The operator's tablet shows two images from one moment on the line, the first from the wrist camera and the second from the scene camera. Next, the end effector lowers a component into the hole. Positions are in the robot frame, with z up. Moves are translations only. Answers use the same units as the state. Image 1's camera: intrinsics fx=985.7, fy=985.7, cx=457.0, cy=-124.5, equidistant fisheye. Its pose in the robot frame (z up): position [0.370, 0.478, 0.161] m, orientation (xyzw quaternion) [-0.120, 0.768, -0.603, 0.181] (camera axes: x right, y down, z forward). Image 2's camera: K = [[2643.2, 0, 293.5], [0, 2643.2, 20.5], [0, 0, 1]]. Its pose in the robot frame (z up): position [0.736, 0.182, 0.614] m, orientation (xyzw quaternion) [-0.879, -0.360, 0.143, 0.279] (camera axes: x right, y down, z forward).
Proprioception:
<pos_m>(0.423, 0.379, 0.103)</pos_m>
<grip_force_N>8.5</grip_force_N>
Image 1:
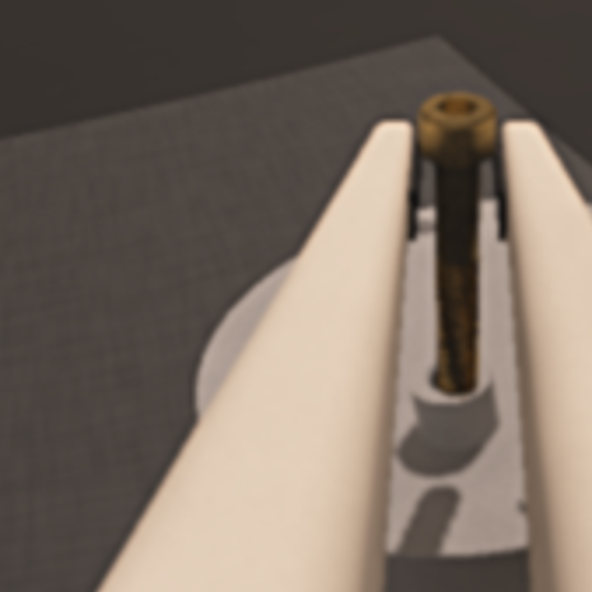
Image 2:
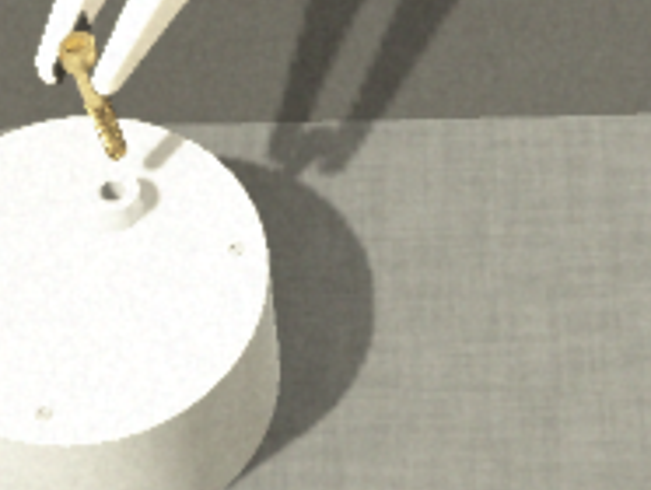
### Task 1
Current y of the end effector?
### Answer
0.379
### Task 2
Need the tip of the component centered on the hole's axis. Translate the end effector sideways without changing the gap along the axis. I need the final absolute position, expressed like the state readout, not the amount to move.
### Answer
(0.428, 0.372, 0.103)
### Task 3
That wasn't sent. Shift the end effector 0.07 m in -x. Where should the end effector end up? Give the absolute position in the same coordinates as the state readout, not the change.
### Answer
(0.353, 0.379, 0.103)
